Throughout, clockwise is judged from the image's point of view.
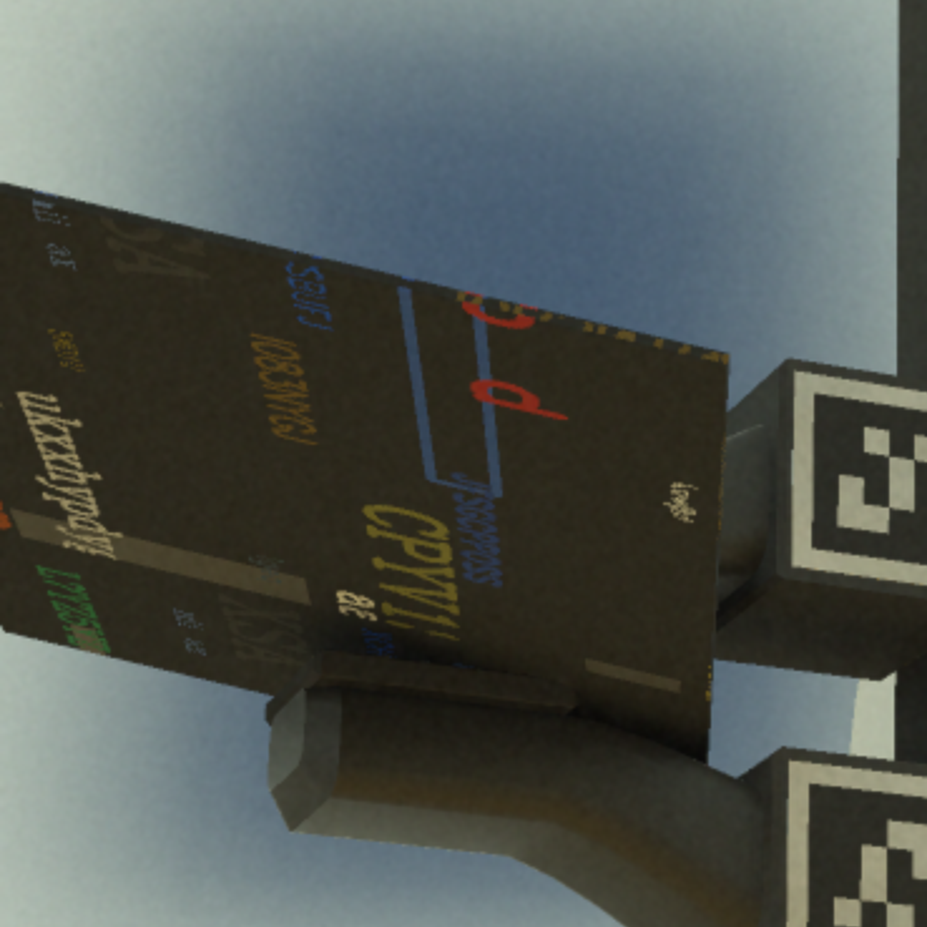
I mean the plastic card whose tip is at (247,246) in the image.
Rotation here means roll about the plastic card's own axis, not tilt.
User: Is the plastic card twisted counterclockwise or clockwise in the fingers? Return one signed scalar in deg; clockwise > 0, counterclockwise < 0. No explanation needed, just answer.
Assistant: 12.7
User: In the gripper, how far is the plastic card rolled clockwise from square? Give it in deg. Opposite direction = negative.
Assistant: 12.7
